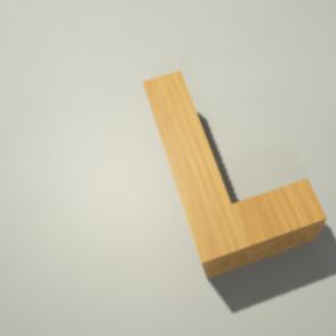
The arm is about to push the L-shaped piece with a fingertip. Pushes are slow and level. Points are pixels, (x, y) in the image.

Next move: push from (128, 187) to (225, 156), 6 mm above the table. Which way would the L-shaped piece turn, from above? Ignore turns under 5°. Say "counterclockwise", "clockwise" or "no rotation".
clockwise
